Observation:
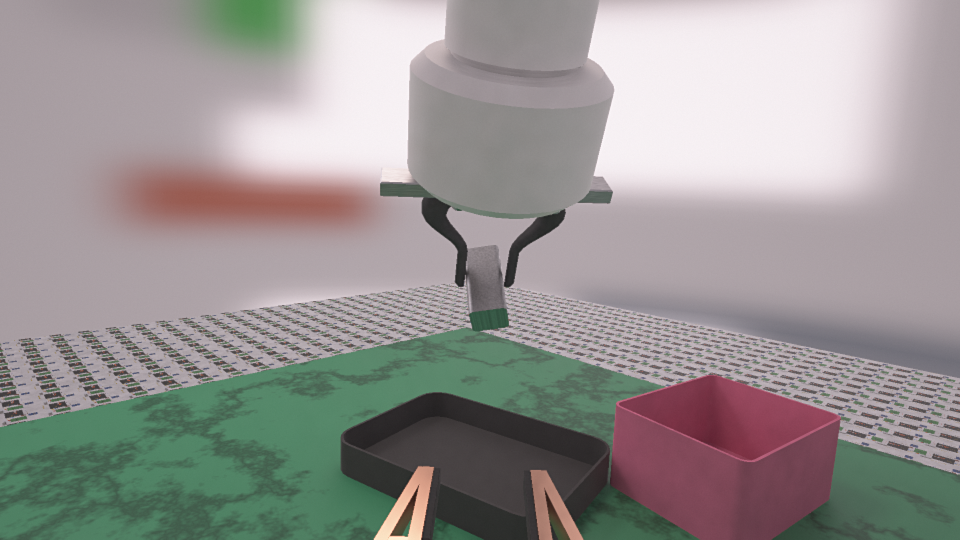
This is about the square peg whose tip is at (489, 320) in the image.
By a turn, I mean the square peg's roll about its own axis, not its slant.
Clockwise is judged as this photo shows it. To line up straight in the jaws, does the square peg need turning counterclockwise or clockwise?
Clockwise
